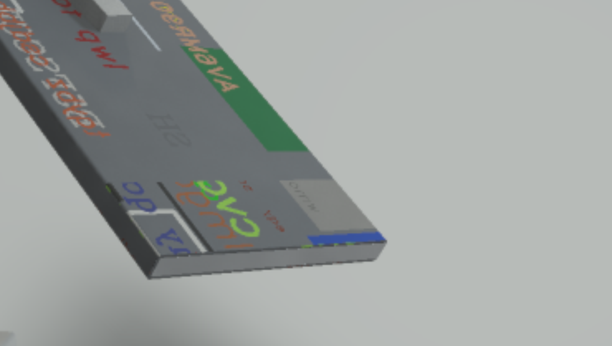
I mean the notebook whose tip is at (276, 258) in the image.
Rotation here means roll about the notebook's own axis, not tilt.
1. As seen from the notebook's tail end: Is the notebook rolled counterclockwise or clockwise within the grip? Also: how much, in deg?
0°
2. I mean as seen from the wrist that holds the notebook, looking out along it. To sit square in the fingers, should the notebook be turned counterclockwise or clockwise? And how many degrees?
0°
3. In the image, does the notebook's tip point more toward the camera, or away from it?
Toward
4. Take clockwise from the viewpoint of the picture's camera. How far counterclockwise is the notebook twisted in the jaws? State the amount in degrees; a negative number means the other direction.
0
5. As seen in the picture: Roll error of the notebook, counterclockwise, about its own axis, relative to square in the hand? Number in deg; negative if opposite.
0
